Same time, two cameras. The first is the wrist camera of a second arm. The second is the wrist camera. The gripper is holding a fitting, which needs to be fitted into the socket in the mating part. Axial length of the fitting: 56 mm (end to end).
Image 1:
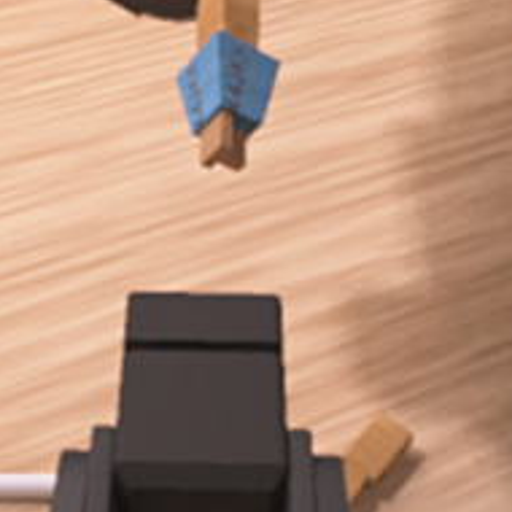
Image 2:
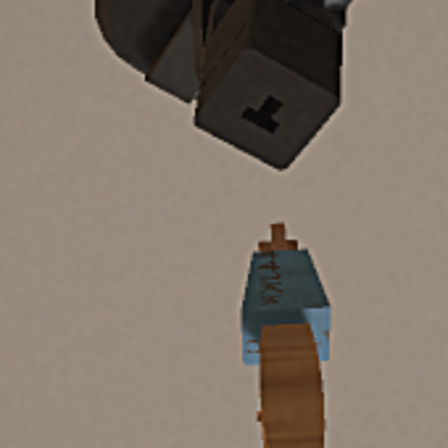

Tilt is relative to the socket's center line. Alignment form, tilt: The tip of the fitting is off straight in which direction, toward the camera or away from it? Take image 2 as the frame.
The tip is off straight by 3.4° toward the camera.

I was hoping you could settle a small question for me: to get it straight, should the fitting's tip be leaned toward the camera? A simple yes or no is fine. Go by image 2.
No

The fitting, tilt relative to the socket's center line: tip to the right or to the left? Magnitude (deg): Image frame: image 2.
6.8 degrees left

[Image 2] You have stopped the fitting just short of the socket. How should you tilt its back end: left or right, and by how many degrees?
Left, 6.8°

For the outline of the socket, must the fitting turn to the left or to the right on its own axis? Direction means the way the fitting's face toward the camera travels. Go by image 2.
right

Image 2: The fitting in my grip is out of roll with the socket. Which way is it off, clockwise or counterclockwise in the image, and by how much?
Counterclockwise, by 32.4°.

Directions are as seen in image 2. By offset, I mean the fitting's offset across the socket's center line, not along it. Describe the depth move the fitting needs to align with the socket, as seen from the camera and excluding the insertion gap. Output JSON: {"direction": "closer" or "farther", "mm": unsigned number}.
{"direction": "farther", "mm": 1}

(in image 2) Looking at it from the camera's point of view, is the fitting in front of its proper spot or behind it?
front
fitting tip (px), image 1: (226, 162)
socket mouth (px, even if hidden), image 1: (203, 342)
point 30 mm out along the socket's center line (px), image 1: (206, 170)
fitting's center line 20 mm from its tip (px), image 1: (227, 56)
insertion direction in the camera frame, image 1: [-0.02, 0.71, -0.71]
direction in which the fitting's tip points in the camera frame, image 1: [-0.02, 0.79, -0.61]
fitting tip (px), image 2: (277, 236)
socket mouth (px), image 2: (266, 112)
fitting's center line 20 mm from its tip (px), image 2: (287, 353)
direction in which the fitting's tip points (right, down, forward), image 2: [-0.07, -0.75, 0.65]
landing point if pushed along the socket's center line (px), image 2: (288, 108)
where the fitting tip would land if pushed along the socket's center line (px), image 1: (226, 329)
